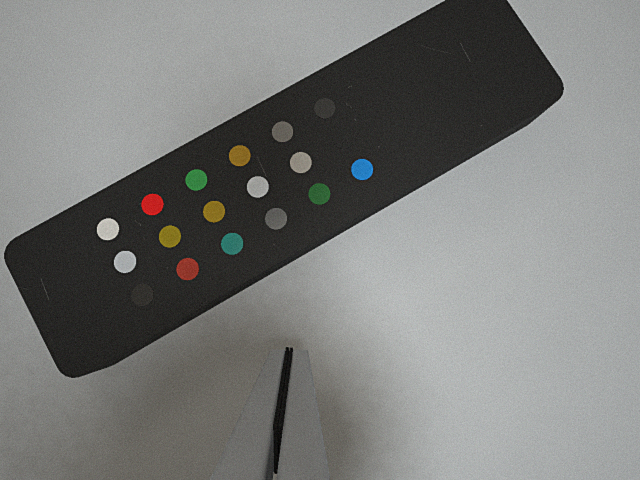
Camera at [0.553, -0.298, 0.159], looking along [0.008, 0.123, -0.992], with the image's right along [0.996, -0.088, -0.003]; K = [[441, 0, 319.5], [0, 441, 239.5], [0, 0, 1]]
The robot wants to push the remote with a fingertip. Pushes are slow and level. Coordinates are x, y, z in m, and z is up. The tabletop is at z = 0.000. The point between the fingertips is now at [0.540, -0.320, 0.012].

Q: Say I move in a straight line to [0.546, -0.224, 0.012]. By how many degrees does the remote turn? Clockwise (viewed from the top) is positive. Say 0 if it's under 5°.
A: 22

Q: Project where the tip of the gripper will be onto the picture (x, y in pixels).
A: [284, 84]
